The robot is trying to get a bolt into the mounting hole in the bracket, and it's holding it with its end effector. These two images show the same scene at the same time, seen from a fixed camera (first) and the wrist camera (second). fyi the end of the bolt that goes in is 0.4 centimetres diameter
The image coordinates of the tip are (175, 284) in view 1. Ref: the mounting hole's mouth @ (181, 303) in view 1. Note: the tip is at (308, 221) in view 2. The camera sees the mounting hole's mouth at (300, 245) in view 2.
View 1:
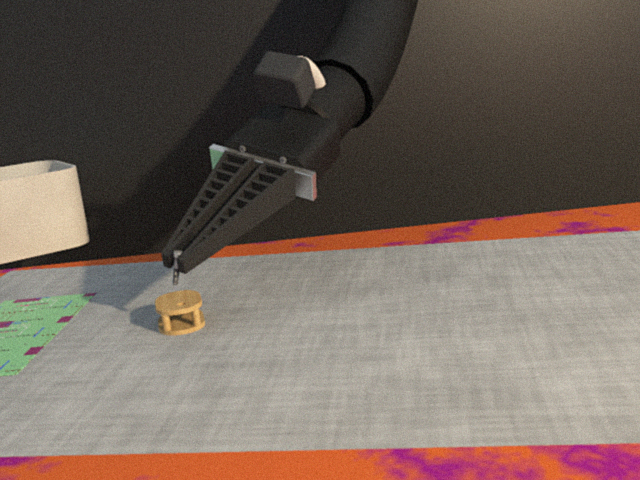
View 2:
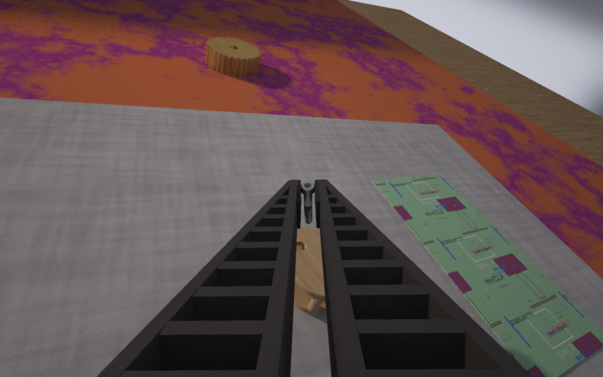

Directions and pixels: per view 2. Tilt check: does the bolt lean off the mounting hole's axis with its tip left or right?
Right
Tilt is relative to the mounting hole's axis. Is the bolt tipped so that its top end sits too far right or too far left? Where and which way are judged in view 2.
left
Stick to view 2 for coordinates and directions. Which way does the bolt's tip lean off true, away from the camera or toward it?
Away
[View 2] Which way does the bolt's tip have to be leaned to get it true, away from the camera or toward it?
Toward
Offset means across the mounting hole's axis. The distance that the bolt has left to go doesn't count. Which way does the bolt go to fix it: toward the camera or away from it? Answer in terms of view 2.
Toward the camera, 3.1 mm.
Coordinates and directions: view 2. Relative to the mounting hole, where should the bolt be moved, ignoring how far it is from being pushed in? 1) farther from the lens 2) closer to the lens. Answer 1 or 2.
2
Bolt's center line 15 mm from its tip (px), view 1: (177, 262)
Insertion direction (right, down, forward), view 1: [0.10, 0.96, 0.24]
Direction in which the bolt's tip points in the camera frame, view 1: [-0.15, 0.93, 0.34]
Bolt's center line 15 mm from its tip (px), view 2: (308, 198)
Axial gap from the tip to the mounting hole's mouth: 14.7 mm
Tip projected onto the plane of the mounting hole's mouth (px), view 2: (300, 240)
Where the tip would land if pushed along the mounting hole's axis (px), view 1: (178, 305)
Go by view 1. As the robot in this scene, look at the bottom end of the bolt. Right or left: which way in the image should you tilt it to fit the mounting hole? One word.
right
